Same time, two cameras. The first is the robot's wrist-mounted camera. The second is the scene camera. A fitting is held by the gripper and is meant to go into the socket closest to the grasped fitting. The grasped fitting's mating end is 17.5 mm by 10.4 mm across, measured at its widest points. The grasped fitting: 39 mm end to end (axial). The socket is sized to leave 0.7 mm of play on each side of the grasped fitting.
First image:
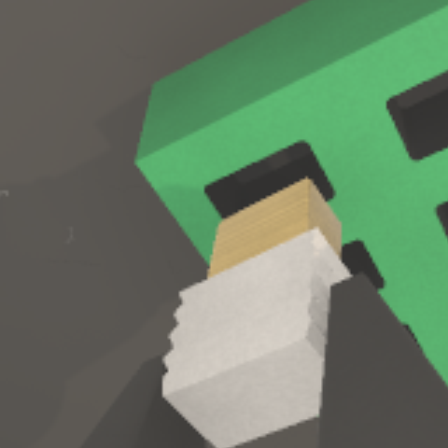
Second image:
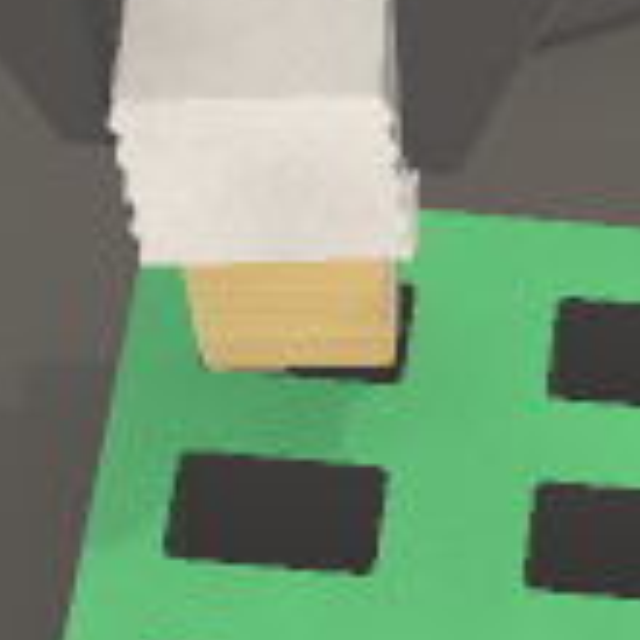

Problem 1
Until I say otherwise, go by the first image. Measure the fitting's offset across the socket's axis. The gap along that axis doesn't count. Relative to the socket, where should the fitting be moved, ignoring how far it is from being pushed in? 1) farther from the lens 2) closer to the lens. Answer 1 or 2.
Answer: 2
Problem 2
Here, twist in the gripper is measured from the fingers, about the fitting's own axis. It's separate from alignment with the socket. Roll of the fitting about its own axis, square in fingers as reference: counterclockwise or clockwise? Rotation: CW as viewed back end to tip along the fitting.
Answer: Counterclockwise
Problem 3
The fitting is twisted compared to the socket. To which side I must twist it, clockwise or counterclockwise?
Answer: Clockwise
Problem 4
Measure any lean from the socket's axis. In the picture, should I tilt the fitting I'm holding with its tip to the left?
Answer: Yes
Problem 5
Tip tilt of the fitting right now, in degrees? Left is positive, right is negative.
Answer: -4°
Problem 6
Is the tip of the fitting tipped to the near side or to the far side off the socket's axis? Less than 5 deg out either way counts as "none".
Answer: none
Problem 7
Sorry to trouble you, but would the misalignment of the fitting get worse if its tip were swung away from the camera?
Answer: No
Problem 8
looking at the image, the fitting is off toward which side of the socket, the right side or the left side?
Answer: the right side
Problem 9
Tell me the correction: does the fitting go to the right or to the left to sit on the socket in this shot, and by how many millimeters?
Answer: To the left, 1.7 millimeters
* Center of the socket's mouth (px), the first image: x=269, y=192
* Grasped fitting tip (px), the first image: x=279, y=222
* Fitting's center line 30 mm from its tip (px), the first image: x=264, y=351
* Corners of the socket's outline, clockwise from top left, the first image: x=201, y=187, x=305, y=137, x=338, y=196, x=237, y=241
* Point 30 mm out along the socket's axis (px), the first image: x=268, y=309
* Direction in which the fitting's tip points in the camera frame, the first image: [0.07, -0.72, 0.69]
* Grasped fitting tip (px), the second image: x=302, y=324
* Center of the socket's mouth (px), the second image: x=307, y=325
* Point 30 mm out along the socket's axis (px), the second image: x=297, y=116
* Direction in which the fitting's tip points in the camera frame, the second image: [0.04, 0.63, 0.78]
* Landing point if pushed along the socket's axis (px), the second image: x=304, y=353
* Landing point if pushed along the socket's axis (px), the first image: x=279, y=206
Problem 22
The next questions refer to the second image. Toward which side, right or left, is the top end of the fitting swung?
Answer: left
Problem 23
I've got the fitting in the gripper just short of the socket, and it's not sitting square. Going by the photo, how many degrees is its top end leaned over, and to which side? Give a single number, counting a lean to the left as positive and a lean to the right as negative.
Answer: 5°
